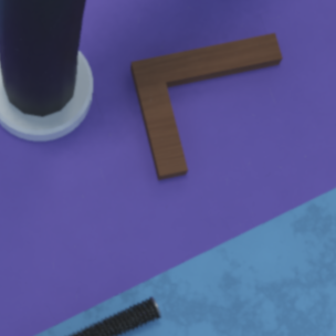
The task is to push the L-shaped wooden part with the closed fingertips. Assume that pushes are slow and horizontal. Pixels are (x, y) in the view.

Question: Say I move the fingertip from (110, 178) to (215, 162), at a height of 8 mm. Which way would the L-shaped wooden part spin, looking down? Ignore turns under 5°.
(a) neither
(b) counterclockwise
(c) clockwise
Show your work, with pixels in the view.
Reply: In the view, it goes mostly right.
The center of mass is at (189, 89).
The push's line passes below the center of mass.
Pushing right, below the center of mass, turns it counterclockwise.
Answer: b
